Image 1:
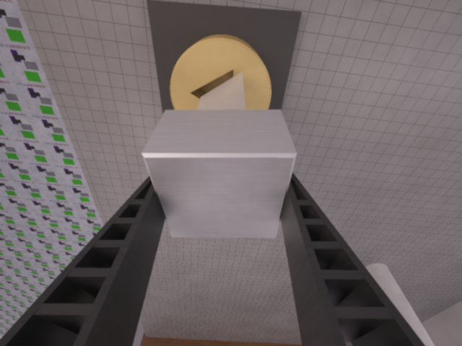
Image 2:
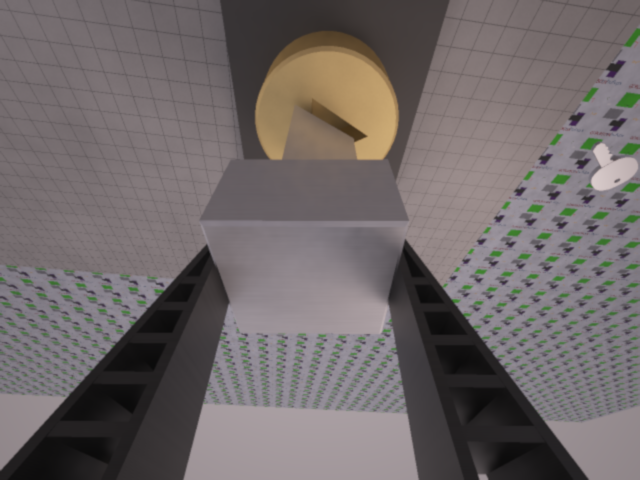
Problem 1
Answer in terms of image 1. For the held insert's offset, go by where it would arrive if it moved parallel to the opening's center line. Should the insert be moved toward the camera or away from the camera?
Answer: away from the camera
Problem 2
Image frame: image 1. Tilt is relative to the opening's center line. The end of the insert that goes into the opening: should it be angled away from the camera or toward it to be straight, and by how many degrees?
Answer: Away from the camera, 5°
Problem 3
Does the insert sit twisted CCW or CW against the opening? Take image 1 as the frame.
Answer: It sits twisted 4° CCW.
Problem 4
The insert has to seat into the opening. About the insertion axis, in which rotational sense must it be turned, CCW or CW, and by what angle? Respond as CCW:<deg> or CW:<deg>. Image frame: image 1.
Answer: CW:4
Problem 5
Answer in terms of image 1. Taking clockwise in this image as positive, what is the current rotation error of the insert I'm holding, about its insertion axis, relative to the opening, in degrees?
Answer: -4°
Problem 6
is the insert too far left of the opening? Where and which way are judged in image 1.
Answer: no
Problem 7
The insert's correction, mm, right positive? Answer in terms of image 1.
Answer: -8 mm
